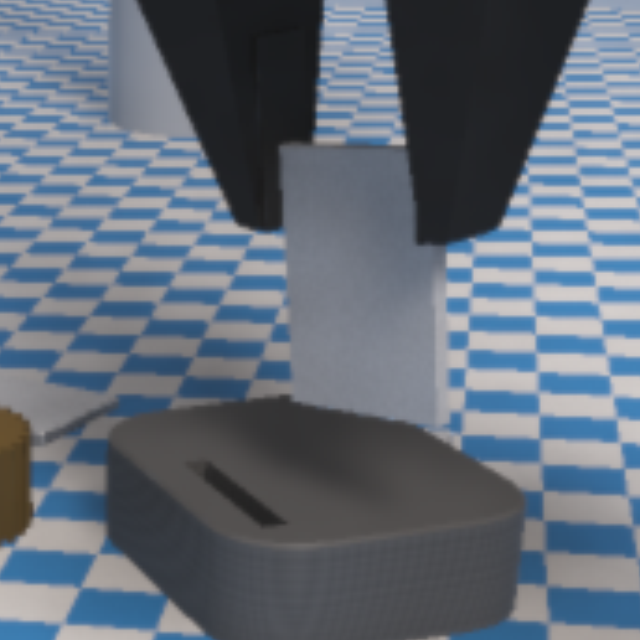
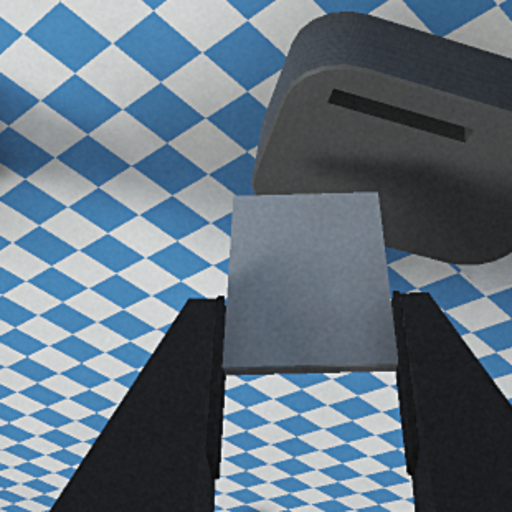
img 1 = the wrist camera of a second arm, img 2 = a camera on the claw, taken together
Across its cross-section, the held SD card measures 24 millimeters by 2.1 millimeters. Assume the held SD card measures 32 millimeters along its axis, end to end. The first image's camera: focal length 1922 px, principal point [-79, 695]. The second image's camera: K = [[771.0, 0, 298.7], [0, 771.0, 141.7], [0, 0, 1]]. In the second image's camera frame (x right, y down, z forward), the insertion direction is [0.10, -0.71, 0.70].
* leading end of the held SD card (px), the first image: [368, 413]
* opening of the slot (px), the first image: [233, 492]
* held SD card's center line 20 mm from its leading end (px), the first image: [362, 249]
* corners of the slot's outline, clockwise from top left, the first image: [182, 462], [205, 459], [288, 523], [262, 527]
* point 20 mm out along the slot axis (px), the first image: [239, 341]
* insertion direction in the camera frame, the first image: [0.03, 0.89, 0.45]
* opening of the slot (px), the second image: [401, 116]
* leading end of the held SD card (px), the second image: [305, 197]
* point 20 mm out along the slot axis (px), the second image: [400, 206]
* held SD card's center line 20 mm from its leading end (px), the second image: [308, 297]
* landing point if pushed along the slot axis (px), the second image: [312, 143]
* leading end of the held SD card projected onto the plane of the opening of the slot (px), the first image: [361, 511]
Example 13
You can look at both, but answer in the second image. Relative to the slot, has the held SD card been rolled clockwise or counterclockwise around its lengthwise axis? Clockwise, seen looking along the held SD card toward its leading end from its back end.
counterclockwise
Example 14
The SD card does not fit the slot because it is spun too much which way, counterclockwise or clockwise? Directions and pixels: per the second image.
counterclockwise
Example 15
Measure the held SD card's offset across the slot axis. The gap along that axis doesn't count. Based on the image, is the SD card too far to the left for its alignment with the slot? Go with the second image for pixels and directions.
Yes
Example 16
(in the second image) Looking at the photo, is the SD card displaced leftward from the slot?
Yes
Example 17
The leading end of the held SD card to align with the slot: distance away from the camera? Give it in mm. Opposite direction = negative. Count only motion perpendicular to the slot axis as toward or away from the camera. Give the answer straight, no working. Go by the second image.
-8.0
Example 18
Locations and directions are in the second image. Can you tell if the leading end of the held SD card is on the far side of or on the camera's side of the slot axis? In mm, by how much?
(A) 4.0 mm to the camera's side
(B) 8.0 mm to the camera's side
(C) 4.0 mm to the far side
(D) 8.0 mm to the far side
D
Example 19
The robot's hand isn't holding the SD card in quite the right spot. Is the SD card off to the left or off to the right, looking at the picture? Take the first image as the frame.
It's off to the right.
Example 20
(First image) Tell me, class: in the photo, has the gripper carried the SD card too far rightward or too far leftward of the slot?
It has carried it too far rightward.
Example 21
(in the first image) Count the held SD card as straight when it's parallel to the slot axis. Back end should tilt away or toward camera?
toward
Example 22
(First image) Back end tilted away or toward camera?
away
